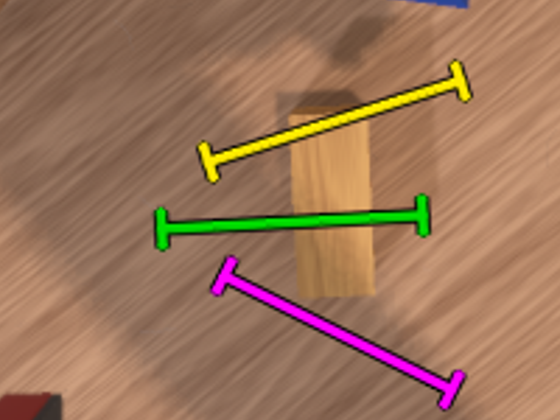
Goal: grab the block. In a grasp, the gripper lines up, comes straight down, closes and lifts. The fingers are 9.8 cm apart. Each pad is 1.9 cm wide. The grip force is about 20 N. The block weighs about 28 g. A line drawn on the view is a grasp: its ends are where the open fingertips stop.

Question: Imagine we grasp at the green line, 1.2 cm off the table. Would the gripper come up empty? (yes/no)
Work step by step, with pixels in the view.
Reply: Open fingertips: [161, 229] and [422, 215]
Way in: clear.
The fingers overlap it by 1.2 cm from their tips.
Width at the pads: 2.7 cm
Once gripped, the pads press on it head-on.
Weight: about 28 g
Center of mass: [333, 199], 0.8 cm horizontally from the middle of where it's gripped
The pads can hold that.
Answer: no
